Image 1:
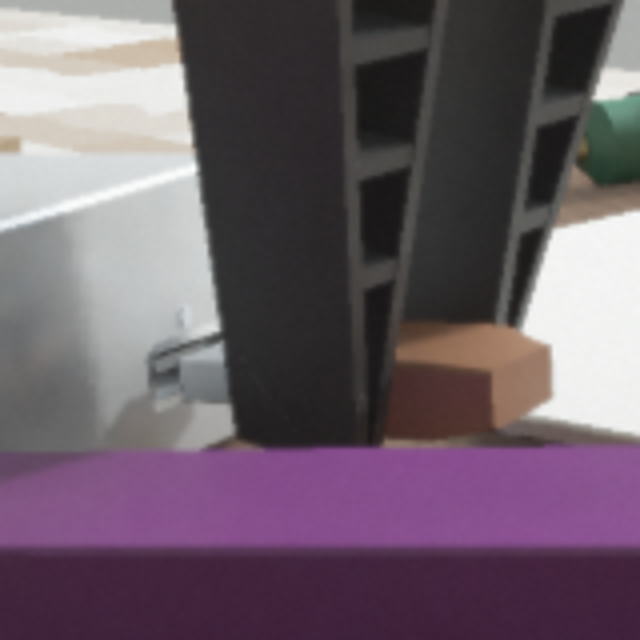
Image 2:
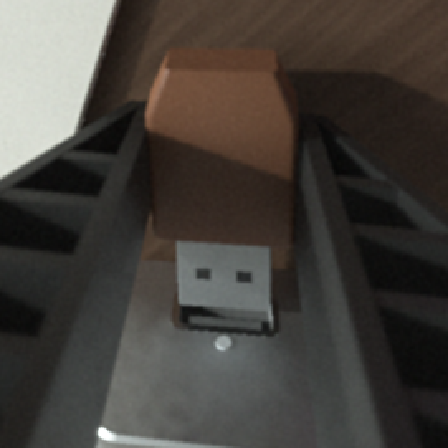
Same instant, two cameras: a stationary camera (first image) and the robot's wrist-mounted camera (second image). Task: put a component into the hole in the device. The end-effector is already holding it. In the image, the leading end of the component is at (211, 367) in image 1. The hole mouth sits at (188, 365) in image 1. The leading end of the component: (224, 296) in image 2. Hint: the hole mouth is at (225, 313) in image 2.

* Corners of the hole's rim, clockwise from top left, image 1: (152, 355), (219, 329), (223, 375), (156, 402)
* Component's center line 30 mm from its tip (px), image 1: (468, 382)
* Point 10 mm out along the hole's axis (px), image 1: (269, 370)
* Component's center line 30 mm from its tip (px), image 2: (221, 104)
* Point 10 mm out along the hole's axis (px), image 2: (224, 254)
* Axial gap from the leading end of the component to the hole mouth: 0.3 cm
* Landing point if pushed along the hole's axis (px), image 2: (224, 312)
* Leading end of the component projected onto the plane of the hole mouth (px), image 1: (188, 366)
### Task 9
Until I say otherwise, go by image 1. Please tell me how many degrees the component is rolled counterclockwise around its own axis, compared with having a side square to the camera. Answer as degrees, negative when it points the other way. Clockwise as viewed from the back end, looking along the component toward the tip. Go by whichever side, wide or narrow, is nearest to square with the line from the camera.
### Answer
+15
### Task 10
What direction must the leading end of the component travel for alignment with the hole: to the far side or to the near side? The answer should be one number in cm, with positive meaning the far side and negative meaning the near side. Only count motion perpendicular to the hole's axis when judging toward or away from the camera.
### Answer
0.0
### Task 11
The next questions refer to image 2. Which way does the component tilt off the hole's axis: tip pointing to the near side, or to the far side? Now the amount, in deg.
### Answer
0°
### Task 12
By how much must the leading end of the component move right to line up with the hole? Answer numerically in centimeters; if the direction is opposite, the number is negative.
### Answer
0.0
